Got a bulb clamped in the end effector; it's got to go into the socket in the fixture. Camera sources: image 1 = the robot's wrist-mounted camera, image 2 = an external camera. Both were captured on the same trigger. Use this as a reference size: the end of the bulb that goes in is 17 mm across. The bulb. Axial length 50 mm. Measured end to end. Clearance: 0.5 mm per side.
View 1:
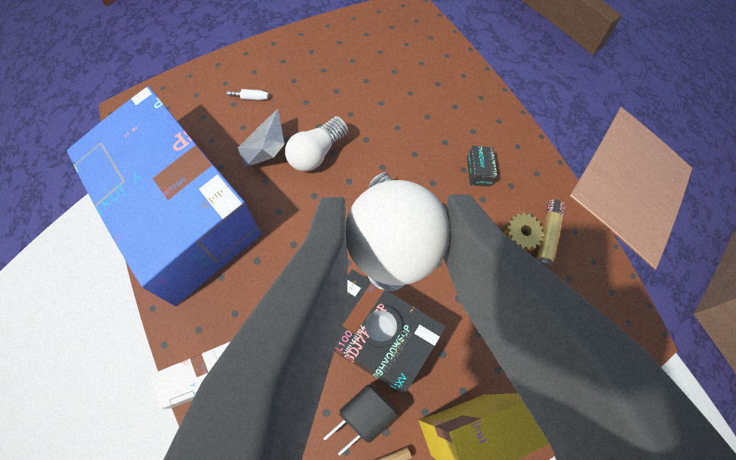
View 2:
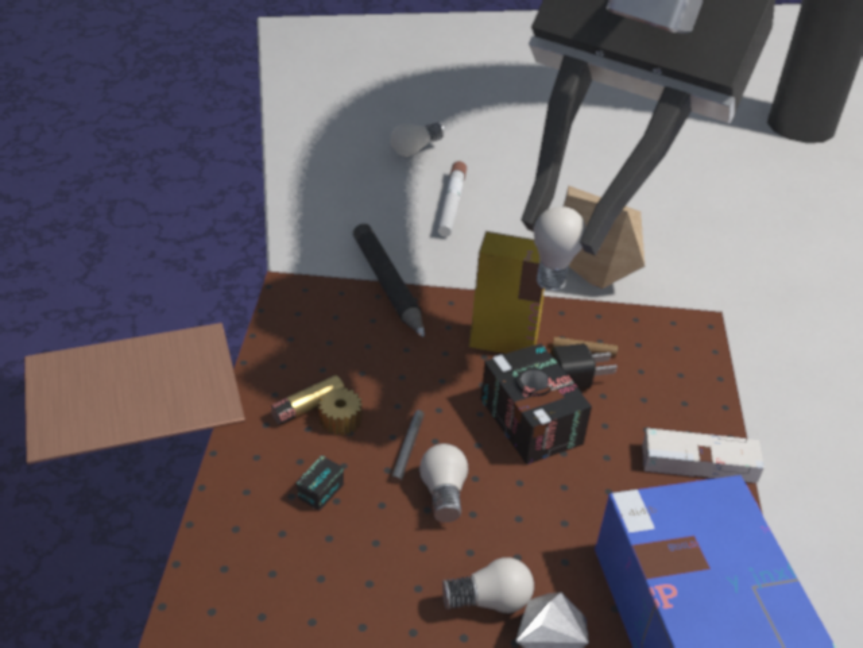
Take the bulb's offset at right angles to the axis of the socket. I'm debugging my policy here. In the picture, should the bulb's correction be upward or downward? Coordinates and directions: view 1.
Downward
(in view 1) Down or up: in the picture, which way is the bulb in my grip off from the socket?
up
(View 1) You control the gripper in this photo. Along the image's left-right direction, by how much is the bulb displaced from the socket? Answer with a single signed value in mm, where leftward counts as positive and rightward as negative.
+3 mm
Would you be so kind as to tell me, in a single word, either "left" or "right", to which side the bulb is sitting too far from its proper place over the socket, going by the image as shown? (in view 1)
left
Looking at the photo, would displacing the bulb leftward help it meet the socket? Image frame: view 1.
No
